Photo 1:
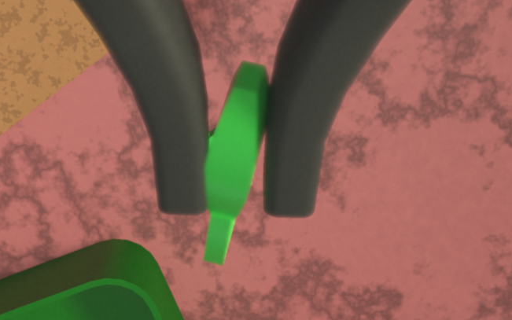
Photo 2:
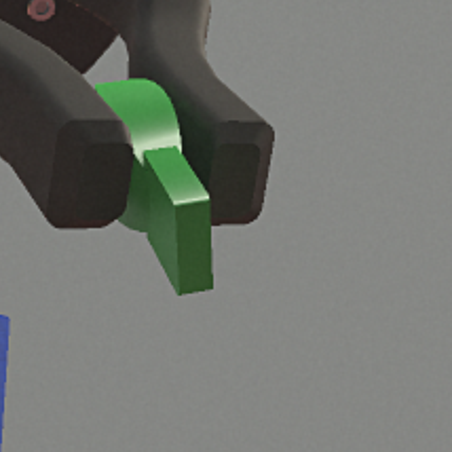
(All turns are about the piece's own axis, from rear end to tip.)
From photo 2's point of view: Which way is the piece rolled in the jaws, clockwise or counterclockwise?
Counterclockwise

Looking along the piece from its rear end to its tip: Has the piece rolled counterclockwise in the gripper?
No
